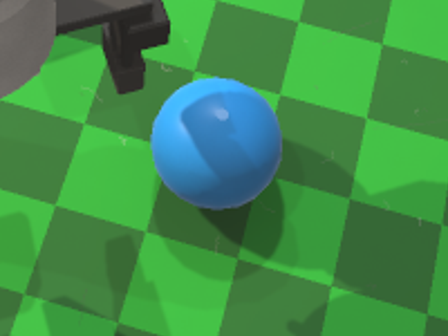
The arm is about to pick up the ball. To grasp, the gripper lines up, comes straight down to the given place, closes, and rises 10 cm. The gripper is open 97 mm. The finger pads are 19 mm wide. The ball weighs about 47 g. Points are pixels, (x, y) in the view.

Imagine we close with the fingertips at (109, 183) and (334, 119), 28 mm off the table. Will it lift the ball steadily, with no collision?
Yes.
